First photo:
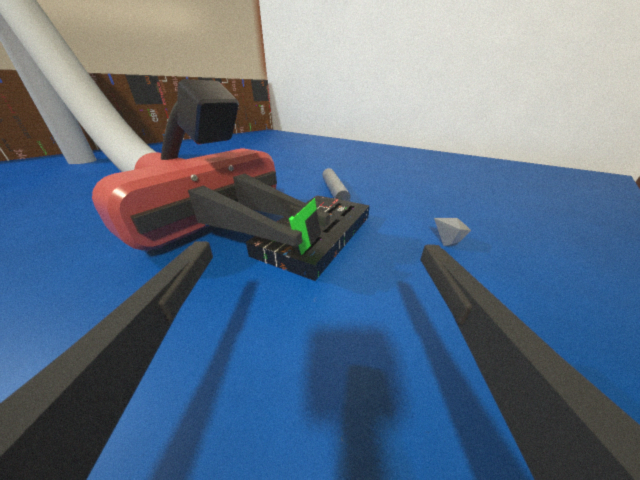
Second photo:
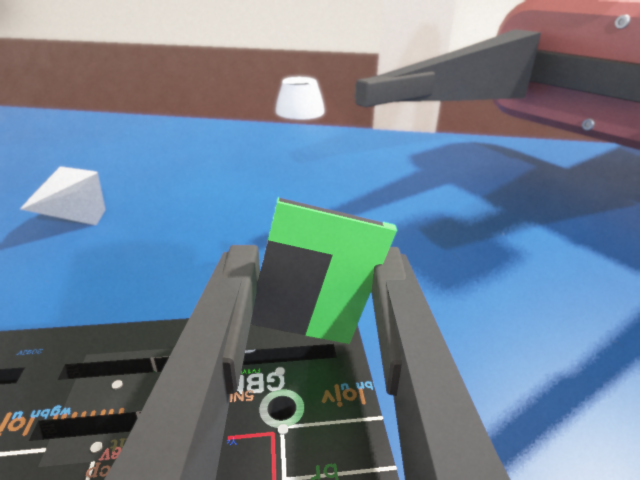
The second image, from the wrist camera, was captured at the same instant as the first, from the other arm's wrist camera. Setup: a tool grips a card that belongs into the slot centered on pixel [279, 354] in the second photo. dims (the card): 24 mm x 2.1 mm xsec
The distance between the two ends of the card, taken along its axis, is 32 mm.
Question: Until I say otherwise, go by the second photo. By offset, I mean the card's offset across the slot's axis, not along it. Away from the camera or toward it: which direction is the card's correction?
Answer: Toward the camera.
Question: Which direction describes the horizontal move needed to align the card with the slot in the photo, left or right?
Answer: Left
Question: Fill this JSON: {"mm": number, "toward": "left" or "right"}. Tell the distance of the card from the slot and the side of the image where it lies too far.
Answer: {"mm": 5, "toward": "right"}
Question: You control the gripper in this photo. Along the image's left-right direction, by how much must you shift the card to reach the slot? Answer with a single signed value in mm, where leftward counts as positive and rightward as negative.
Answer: +5 mm
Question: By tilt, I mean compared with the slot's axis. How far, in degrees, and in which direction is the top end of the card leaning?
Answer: 14° to the right
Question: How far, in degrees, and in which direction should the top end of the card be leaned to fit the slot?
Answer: 14° to the left
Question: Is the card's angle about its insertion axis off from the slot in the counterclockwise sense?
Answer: No.
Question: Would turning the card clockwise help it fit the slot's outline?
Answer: No.
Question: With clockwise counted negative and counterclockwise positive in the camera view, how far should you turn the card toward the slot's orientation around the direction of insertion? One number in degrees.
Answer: +7°
